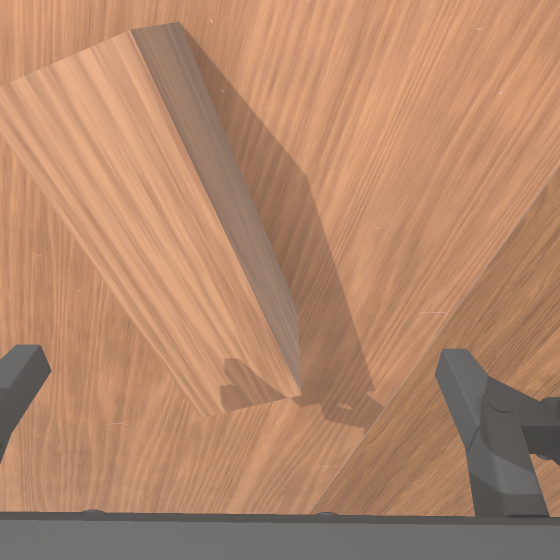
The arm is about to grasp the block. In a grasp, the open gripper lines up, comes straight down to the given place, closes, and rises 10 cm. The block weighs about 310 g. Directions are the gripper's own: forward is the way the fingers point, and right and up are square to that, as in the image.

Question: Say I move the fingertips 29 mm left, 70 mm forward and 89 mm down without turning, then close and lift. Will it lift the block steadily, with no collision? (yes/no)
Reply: no

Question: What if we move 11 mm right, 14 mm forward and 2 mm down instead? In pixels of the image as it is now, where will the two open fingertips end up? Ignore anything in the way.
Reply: (108, 328) and (458, 331)
